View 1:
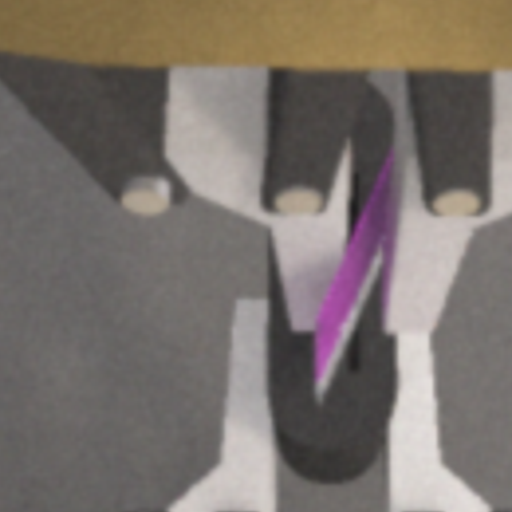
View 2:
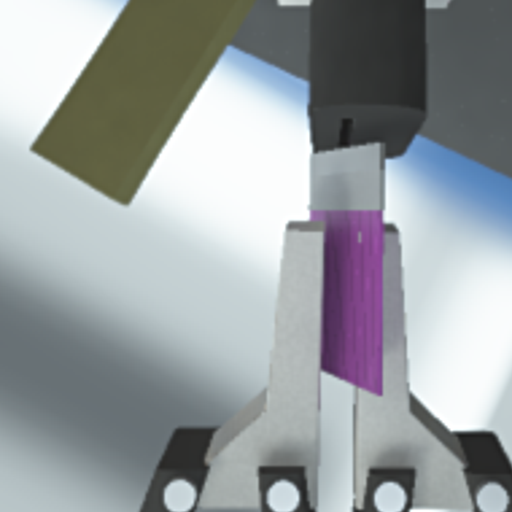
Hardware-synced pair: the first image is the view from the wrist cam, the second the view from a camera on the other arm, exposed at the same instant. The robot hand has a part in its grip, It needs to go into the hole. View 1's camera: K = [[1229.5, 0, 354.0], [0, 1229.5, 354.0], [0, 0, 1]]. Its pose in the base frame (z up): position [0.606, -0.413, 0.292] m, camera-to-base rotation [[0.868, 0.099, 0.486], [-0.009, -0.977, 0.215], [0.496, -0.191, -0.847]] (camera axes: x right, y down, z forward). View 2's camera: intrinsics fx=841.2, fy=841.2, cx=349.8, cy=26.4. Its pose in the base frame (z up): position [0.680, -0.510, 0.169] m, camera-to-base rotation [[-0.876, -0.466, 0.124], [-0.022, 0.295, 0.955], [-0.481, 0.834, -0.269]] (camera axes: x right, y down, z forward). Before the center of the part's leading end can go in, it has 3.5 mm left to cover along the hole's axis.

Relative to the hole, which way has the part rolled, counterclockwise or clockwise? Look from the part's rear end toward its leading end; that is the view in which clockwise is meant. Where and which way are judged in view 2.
Clockwise

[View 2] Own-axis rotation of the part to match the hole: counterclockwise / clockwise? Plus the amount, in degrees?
Counterclockwise, 23 degrees

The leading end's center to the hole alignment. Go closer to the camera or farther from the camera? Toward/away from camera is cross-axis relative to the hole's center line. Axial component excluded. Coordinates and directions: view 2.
Farther

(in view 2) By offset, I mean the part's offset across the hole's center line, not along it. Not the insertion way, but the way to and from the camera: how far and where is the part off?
6.9 mm too close to the camera

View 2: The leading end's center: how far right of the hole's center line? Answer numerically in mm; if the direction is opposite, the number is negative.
-0.3

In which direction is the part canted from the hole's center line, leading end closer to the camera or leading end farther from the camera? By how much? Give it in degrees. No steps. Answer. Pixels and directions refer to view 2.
Closer, 4 degrees

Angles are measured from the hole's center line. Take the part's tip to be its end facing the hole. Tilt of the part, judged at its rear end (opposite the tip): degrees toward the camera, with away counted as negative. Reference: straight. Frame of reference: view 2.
-4°

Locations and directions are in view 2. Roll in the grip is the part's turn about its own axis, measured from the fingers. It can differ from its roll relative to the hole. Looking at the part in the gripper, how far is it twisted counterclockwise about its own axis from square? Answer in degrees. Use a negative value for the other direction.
-23
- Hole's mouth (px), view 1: x=353, y=269
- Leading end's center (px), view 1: x=357, y=310
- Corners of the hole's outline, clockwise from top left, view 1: x=347, y=171, x=358, y=171, x=359, y=370, x=347, y=370
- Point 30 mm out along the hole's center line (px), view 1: x=360, y=198
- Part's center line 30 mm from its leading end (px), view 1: x=366, y=226
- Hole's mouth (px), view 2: x=345, y=135
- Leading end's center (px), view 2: x=343, y=149
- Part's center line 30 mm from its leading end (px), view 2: x=340, y=339
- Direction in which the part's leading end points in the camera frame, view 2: [0.02, -0.97, 0.22]
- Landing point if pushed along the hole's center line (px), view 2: x=344, y=128
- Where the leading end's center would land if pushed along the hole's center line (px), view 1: x=356, y=316

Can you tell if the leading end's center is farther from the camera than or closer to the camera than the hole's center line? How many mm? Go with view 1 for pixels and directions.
Closer, 6.8 mm
